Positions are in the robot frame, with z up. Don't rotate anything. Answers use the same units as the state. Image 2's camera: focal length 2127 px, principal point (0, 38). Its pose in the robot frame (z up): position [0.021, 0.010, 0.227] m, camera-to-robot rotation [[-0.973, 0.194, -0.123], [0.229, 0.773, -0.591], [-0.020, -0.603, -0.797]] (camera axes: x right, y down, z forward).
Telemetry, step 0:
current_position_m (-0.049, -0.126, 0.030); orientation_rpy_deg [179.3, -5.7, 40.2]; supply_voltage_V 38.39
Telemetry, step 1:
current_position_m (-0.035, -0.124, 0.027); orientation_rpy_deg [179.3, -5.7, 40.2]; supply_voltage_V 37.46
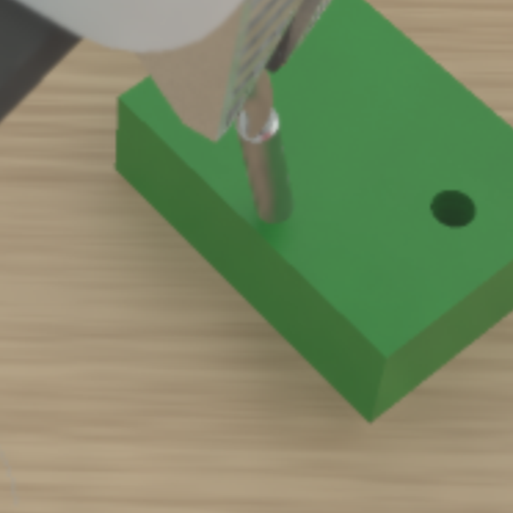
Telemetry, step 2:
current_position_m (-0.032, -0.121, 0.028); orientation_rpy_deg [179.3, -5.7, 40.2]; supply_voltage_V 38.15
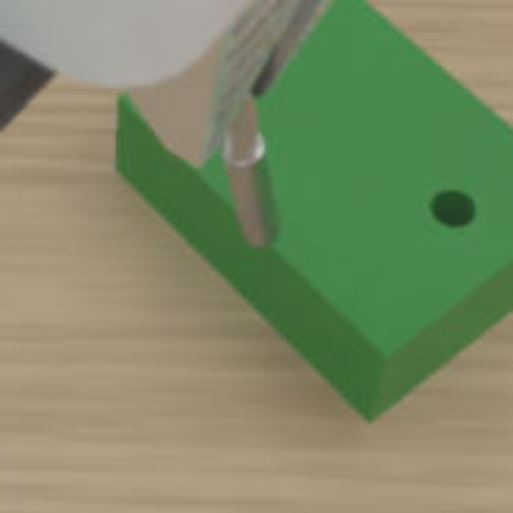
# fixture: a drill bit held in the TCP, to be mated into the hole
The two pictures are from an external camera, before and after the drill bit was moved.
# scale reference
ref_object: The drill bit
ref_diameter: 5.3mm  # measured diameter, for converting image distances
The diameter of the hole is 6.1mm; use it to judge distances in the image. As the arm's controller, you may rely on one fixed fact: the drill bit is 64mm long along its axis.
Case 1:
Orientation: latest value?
[179.3, -5.7, 40.2]

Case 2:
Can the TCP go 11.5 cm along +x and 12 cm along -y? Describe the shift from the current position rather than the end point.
(0.115, -0.120, 0.000)
